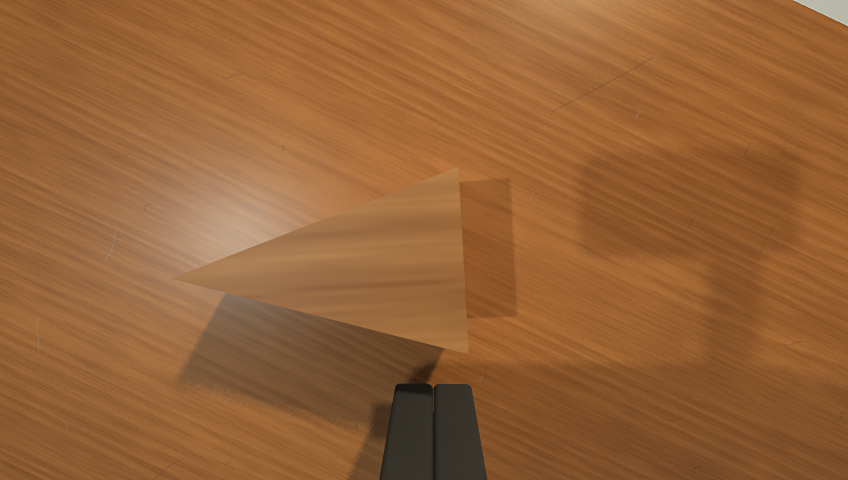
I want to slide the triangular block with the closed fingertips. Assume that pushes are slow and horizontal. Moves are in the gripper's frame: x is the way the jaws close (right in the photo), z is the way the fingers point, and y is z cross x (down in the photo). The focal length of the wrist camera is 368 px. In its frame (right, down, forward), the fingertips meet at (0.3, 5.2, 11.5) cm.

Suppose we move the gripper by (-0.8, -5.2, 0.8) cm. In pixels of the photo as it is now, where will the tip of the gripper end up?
(406, 238)

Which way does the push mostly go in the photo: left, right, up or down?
up

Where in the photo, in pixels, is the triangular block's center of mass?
(375, 260)

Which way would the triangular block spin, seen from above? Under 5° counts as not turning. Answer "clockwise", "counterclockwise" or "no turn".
counterclockwise
